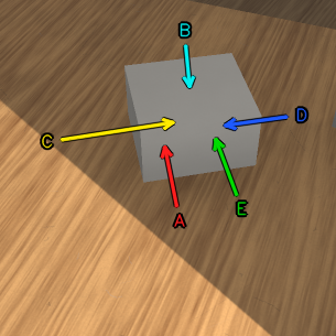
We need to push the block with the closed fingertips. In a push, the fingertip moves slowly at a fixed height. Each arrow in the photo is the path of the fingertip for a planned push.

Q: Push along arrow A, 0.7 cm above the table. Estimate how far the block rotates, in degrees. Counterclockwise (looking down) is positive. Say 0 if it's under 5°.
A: -15
